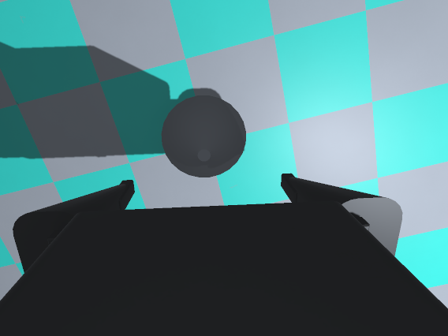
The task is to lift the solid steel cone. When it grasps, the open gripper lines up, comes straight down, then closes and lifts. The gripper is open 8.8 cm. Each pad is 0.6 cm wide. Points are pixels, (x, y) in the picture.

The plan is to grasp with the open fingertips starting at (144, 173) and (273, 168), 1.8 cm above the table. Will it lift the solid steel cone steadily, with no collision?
No.
